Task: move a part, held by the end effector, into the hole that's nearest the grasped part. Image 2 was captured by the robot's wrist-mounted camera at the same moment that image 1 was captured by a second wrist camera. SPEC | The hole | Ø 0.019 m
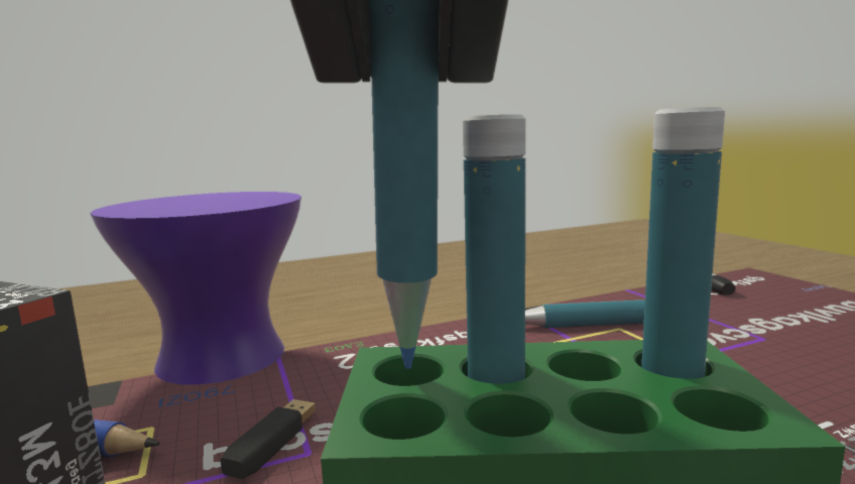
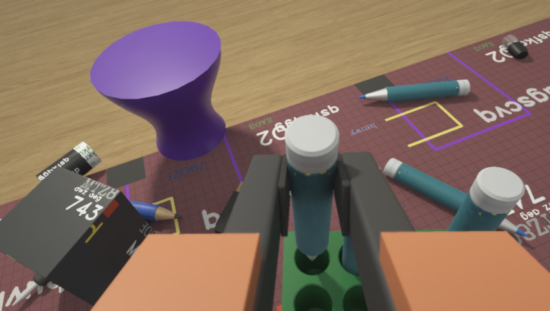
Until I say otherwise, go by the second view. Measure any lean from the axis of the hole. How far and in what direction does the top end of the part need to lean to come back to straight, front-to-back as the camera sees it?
4° away from the camera

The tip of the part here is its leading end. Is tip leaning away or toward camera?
away

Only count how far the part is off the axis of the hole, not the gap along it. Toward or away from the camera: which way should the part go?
Away from the camera

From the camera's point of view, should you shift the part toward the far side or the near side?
The far side

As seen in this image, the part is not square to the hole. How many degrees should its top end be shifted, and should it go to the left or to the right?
2 degrees, to the left

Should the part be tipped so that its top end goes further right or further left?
left

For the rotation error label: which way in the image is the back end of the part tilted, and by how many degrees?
Right, 2°
